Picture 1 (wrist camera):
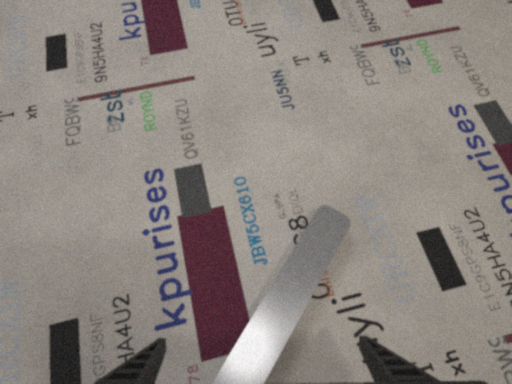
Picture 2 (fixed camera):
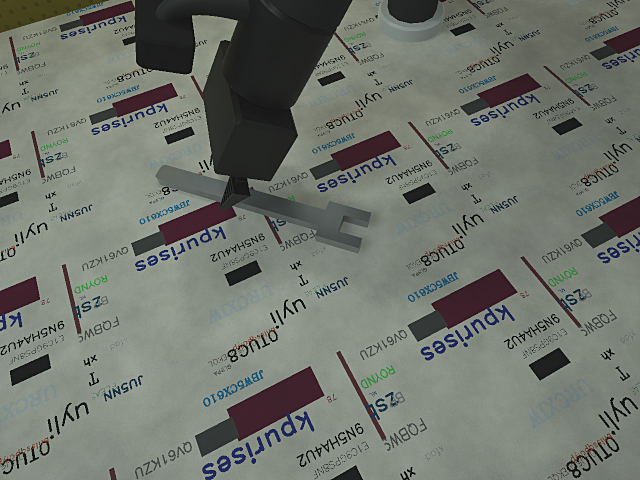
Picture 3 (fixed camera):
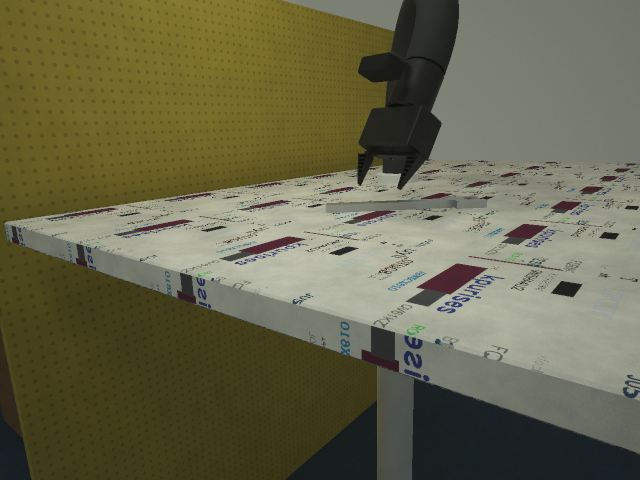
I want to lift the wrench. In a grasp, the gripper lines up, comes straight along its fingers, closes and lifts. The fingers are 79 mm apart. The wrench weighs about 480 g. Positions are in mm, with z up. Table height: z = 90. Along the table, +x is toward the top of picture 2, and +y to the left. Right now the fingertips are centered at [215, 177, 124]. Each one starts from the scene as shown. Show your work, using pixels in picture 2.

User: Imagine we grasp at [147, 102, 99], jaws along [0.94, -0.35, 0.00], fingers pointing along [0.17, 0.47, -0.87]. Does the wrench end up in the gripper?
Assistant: Open fingertips: [274, 280] and [305, 214]
Their height above the table: 9 mm
Way in: a finger hits the wrench at [309, 212].
Answer: No.

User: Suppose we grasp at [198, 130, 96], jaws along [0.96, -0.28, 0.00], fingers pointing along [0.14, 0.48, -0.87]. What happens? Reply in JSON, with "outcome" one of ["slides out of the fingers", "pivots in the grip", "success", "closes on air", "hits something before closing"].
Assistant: Open fingertips: [252, 236] and [277, 175]
Their height above the table: 6 mm
Way in: clear.
The fingers overlap it by 8 mm from their tips.
Width at the pads: 19 mm
Once gripped, the pads press on it head-on.
Weight: about 480 g
Center of mass: [267, 204]
The pads can hold that.
Answer: {"outcome": "success"}

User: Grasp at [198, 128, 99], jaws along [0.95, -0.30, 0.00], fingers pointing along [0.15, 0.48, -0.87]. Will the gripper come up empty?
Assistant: Open fingertips: [253, 234] and [280, 174]
Their height above the table: 9 mm
Way in: clear.
The fingers overlap it by 5 mm from their tips.
Width at the pads: 19 mm
Once gripped, the pads press on it head-on.
Weight: about 480 g
Center of mass: [267, 204]
The pads can hold that.
Answer: No.

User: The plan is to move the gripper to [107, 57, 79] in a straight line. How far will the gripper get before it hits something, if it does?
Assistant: Path of the gripper's tip: [217, 175] to [337, 291]
Height above the table: 34 mm to -11 mm
After 81 mm, a finger hits the wrench at [269, 197].
Answer: About 81 mm

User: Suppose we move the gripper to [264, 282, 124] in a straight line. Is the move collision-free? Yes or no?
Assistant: Path of the gripper's tip: [217, 175] to [124, 141]
Height above the table: 34 mm to 34 mm
Nothing is in the way.
Answer: Yes
